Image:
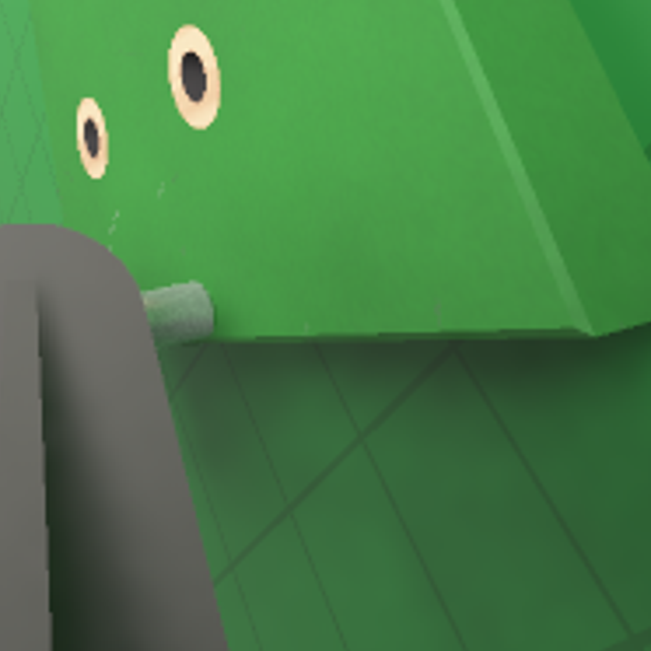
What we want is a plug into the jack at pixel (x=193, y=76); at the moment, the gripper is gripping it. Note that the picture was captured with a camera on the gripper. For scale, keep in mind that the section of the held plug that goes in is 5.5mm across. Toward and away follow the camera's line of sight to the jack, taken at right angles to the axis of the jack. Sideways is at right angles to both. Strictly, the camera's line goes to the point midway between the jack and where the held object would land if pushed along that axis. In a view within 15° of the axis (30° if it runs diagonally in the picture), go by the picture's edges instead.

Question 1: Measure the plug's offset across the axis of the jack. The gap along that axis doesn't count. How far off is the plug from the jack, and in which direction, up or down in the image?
24 mm down
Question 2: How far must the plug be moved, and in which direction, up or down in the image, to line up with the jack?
24 mm up
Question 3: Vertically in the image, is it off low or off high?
Low
